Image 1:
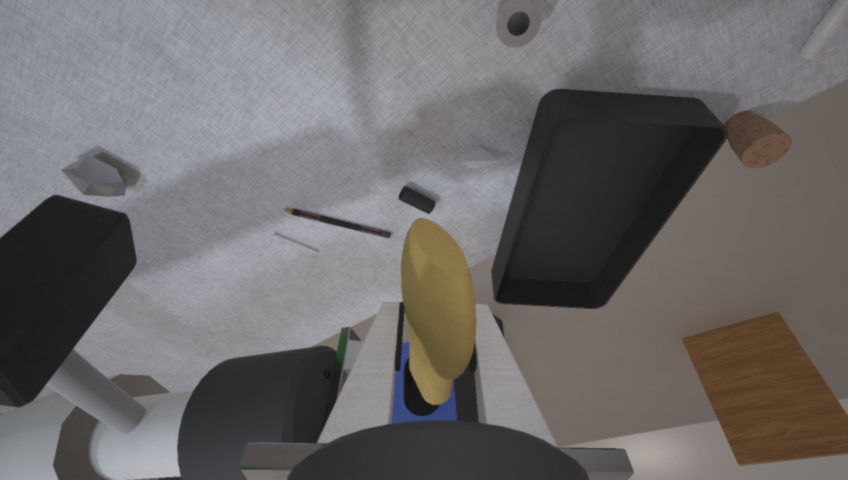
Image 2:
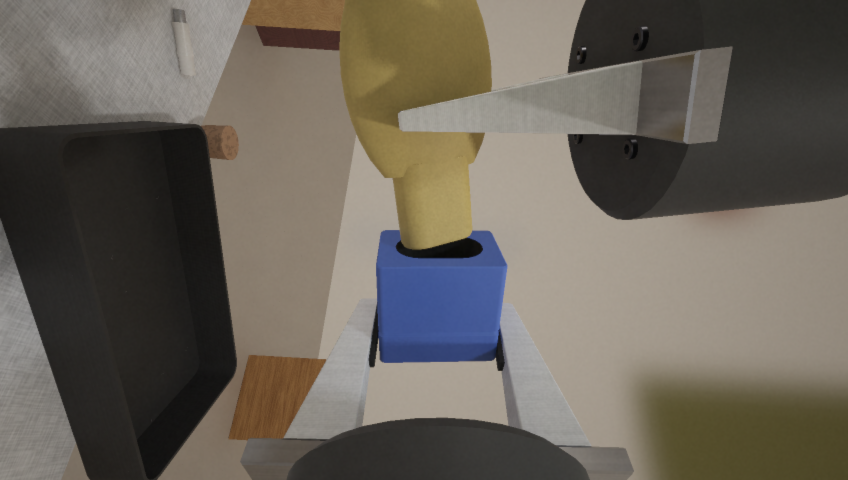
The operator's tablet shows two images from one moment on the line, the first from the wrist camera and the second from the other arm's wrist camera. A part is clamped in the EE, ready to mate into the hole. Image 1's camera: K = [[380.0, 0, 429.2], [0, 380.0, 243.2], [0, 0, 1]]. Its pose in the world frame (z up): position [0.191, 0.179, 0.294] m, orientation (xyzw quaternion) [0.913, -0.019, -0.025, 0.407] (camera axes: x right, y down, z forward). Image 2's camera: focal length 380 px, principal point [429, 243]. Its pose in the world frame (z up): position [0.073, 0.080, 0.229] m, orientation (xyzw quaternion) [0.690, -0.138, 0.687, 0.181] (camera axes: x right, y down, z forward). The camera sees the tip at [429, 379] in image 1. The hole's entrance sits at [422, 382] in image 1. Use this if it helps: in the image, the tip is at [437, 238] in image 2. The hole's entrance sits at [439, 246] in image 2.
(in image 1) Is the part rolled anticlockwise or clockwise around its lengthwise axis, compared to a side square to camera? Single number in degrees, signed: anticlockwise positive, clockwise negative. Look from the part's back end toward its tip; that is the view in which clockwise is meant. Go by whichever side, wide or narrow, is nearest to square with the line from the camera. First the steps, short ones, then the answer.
Across its tip, its midline runs from [416, 384] to [442, 374]
Square to the camera, that would run from [415, 378] to [443, 380]
So it's rolled about 28° anticlockwise
So: 28
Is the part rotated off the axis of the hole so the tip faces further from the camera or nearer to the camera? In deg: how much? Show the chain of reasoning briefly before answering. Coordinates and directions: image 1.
If it were straight, the part would be seen about 24° from end-on
It's seen about 31° from end-on
Its back end leans 31 - 24 = 7° further from the camera, so its tip points nearer to the camera
So: Nearer, 7°
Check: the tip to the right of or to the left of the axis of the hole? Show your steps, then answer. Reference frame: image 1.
Tip at [429, 379], hole at [422, 382]
Gap along the axis ≈ 1.4 mm
Pushed straight in, it lands at [429, 380]
Its miss has a component of 7.7 px to the right
Scale that way ≈ 2.47 px/mm
Offset = 7.7 / 2.47 = 3.1 mm
So: Right
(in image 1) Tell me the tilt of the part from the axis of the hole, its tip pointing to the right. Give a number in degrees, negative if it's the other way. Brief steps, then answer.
Tip at [429, 379]
50 mm back along its center line: [435, 293]
If it were straight, that would be at [420, 308]
The difference has a component of 17.0 px to the right
At about 3.19 px/mm, that's 17.0 / 3.19 = 5.3 mm
Its back end leans asin(5.3 / 50) = 6° that way, so its tip points to the left
So: -6
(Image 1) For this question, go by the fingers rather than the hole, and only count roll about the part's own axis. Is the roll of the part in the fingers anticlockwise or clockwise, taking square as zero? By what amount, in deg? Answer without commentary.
Anticlockwise, 25°
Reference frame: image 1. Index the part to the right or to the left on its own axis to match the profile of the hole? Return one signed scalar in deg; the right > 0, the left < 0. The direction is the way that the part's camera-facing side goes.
-23
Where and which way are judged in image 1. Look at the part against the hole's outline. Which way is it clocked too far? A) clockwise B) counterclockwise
B
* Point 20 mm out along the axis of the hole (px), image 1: [418, 358]
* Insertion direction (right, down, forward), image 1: [0.05, 0.69, 0.72]
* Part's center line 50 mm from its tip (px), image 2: [420, 62]
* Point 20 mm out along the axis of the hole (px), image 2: [442, 183]
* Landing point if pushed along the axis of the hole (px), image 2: [437, 242]
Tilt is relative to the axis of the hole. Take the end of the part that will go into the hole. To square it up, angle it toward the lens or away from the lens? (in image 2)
Away from the lens
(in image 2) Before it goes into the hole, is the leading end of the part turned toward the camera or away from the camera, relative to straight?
toward
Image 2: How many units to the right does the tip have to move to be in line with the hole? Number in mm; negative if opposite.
0.6
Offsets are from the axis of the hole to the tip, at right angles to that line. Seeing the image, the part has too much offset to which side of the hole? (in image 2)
The left
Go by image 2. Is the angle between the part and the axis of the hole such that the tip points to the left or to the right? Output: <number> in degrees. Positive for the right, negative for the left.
7
